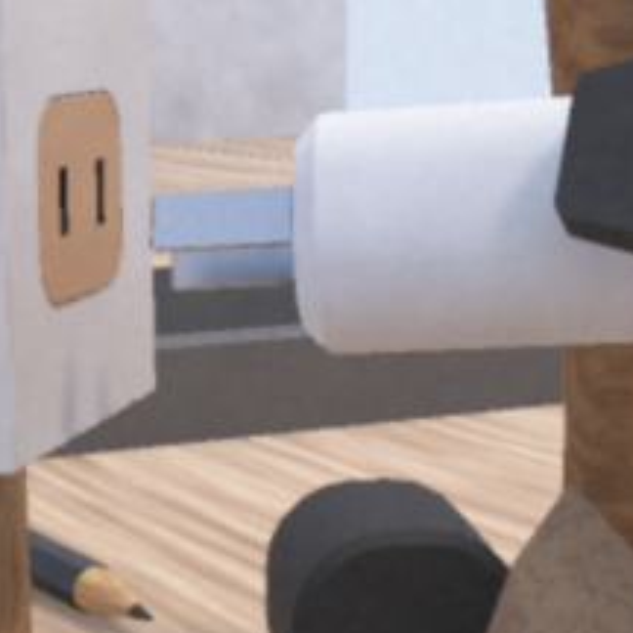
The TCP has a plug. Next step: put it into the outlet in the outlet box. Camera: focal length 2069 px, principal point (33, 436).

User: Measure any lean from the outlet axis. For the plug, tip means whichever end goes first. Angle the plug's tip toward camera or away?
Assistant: away
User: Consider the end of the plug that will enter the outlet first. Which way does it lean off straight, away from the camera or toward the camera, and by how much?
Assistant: Toward the camera, 6.5°
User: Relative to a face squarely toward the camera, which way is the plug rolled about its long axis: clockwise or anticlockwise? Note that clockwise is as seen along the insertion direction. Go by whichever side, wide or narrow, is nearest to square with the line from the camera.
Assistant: clockwise
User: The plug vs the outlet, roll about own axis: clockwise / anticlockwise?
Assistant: clockwise
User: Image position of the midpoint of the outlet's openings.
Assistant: (82, 196)
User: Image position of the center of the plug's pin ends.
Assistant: (162, 243)
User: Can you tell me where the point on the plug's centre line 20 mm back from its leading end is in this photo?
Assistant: (342, 233)
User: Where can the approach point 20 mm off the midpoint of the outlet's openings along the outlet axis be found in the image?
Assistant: (254, 196)
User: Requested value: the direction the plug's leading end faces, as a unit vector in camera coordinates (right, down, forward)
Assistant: [-0.97, 0.03, 0.25]
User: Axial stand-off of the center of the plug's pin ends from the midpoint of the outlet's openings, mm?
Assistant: 9 mm
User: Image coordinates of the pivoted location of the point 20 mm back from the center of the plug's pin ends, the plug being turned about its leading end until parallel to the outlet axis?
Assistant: (338, 244)
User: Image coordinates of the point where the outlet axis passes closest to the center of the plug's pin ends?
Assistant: (161, 196)
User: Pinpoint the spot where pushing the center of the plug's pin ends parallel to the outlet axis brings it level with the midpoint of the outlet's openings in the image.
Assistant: (82, 242)
